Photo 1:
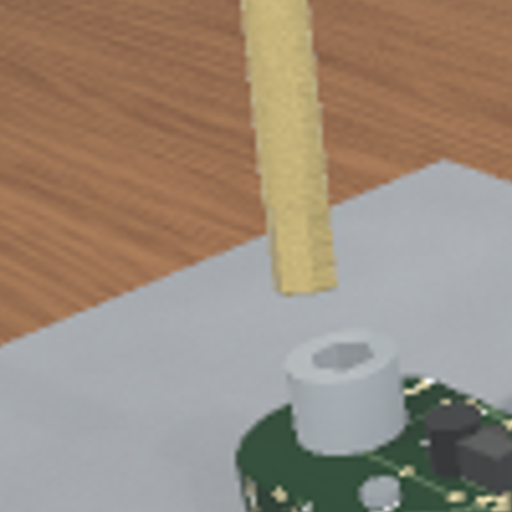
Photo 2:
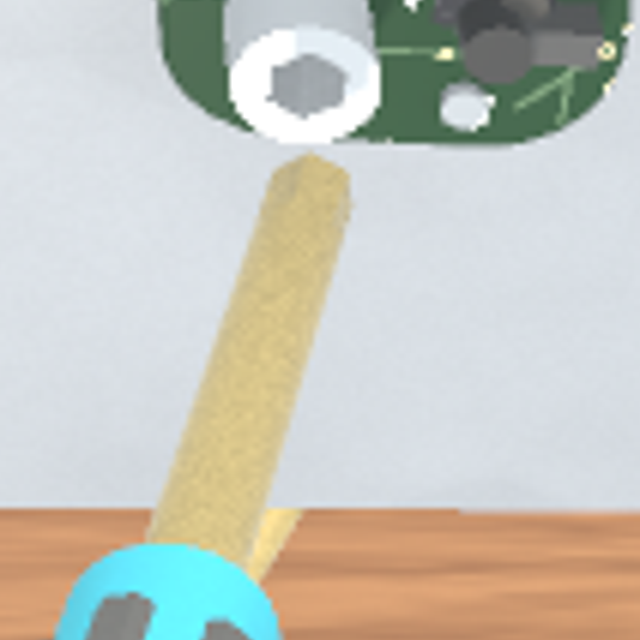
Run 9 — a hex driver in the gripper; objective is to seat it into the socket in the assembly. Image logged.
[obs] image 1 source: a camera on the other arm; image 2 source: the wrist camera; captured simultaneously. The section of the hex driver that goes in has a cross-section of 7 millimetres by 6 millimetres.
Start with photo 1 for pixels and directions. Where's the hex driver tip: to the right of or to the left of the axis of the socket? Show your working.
Tip at (306, 291), socket at (341, 356)
Gap along the axis ≈ 9.7 mm
Pushed straight in, it lands at (318, 367)
Its miss has a component of 24.3 px left
Scale that way ≈ 9.24 px/mm
Offset = 24.3 / 9.24 = 2.6 mm
So: Left

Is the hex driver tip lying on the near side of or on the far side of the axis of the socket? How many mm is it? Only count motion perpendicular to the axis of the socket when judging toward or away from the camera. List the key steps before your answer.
Photo 1: tip at (306, 291), socket at (341, 356)
Photo 2: tip at (314, 187), socket at (306, 86)
Let g be the gap along the axis, d the offset away from photo 1's camera, and s the offset to the right in photo 1
s ≈ -2.6 mm
In photo 1 it looks 7.8 mm out along the axis: 0.89 g + 0.46 d = 7.8
In photo 2 it looks 8.4 mm out along the axis: 0.62 g - 0.55 d - 0.56 s = 8.4
Solving: g = 9.7 mm, d = -1.7 mm
So: Near side, 1.7 mm

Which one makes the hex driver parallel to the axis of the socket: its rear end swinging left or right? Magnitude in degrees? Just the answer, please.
Left, 3°

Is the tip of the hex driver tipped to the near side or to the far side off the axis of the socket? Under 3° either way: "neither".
Near side
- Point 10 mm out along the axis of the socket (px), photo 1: (329, 278)
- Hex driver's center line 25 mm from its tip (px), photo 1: (281, 67)
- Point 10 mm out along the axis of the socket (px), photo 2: (318, 160)
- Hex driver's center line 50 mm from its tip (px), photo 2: (215, 494)
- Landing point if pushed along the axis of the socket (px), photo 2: (303, 115)

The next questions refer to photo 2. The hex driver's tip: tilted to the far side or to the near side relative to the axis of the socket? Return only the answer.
Far side

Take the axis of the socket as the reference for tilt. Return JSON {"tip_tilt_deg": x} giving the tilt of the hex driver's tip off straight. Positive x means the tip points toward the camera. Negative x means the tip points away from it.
{"tip_tilt_deg": -15}
